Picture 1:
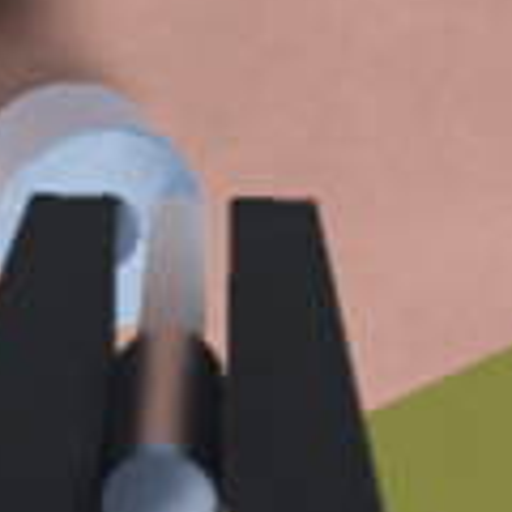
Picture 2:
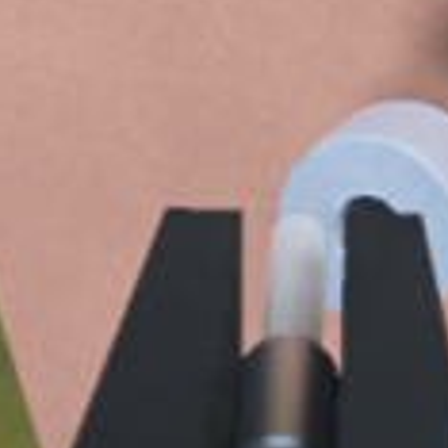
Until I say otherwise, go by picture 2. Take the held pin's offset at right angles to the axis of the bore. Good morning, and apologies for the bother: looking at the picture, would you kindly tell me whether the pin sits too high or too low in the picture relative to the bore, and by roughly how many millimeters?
Too low, by 0.8 mm
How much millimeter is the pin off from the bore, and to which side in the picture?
5.9 mm to the left
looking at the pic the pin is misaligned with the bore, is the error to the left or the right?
to the left
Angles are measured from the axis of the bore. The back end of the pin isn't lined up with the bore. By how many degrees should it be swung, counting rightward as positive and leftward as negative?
-20°
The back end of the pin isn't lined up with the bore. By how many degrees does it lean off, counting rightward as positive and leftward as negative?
+20°
